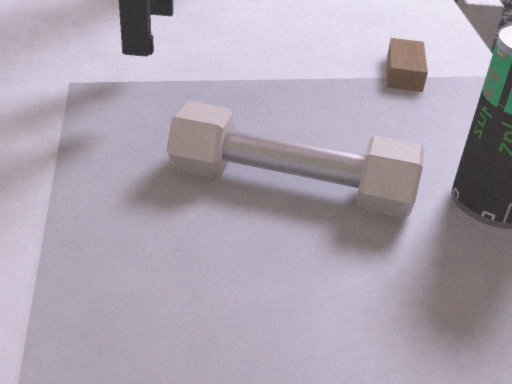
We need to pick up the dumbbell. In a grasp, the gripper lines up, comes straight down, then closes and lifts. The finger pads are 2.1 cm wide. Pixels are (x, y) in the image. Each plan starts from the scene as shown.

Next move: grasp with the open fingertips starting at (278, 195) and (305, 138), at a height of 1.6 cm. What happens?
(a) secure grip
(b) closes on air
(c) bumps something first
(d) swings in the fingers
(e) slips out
a

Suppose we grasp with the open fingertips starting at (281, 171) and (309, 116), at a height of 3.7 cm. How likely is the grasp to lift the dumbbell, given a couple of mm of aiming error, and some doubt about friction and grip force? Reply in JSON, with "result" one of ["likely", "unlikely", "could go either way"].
{"result": "unlikely"}

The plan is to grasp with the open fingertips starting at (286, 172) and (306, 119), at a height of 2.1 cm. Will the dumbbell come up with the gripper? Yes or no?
Yes

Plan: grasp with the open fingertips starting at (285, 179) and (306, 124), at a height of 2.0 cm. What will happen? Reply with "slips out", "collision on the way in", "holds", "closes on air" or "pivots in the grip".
holds

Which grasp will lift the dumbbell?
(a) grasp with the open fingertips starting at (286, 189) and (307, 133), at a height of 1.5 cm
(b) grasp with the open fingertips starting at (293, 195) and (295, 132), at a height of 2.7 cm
(a)
